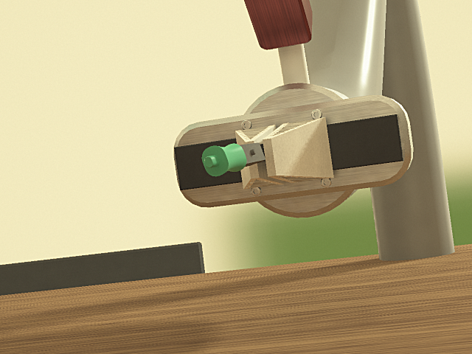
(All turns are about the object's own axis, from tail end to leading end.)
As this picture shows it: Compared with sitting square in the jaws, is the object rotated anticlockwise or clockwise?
Anticlockwise
